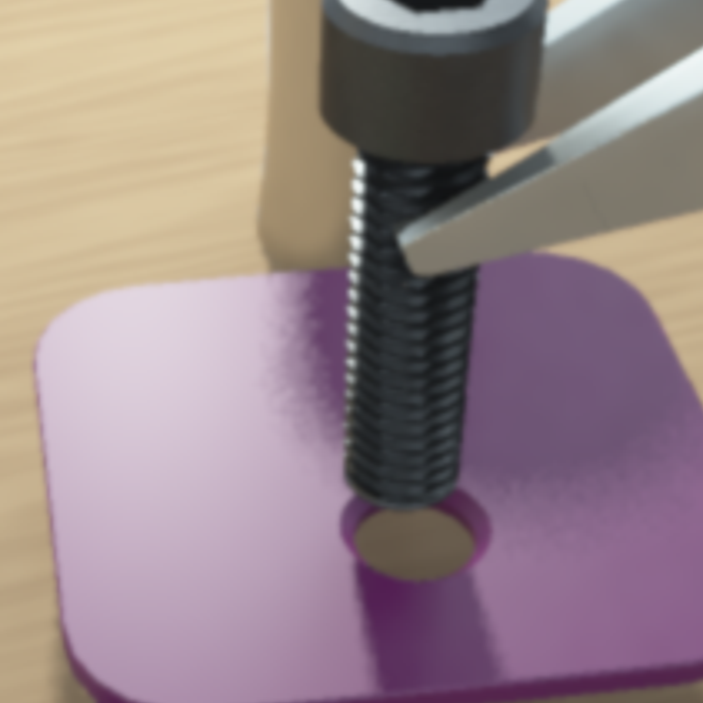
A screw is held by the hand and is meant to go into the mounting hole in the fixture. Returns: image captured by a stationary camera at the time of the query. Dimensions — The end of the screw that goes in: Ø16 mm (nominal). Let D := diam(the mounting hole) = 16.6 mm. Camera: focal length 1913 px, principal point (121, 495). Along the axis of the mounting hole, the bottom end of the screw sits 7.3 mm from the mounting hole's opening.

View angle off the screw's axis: 49 deg
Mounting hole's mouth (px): (415, 527)
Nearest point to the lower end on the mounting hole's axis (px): (418, 487)
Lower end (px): (400, 475)
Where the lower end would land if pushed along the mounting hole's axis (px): (397, 515)
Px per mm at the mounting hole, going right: 7.5
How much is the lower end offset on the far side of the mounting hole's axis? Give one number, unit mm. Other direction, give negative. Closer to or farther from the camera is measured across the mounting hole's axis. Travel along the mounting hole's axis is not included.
2.1
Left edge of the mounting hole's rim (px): (354, 521)
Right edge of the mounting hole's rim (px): (477, 532)
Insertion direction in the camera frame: [0.04, 0.74, 0.67]
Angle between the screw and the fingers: 70 deg
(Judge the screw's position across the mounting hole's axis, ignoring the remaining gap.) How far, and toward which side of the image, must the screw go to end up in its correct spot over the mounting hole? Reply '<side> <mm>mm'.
right 2.6mm
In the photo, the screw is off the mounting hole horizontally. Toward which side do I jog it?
The right side
